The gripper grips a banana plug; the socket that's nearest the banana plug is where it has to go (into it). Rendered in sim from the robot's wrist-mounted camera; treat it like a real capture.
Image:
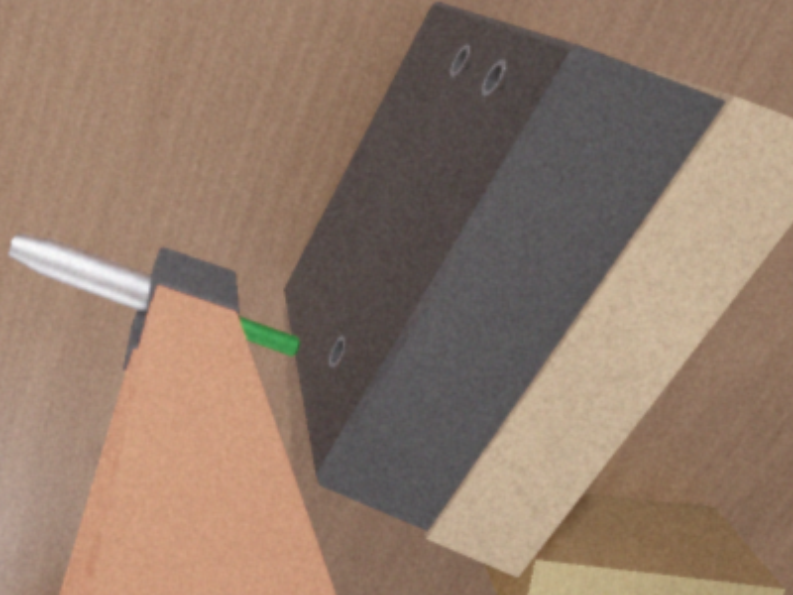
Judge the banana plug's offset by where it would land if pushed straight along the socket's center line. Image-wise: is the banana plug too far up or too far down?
Too far down
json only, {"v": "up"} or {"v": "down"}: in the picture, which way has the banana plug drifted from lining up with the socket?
{"v": "down"}
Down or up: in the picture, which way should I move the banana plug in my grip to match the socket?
up
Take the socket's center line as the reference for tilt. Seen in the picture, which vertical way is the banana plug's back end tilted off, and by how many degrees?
Down, 2°
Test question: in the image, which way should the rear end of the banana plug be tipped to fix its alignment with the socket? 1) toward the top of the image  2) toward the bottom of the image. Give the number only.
1
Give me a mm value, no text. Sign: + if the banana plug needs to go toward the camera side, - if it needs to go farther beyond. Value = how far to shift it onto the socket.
-4.0
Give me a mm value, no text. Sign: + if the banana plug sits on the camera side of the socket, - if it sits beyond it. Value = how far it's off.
4.0
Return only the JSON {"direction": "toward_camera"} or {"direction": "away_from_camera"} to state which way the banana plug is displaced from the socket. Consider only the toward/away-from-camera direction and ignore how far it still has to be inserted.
{"direction": "toward_camera"}
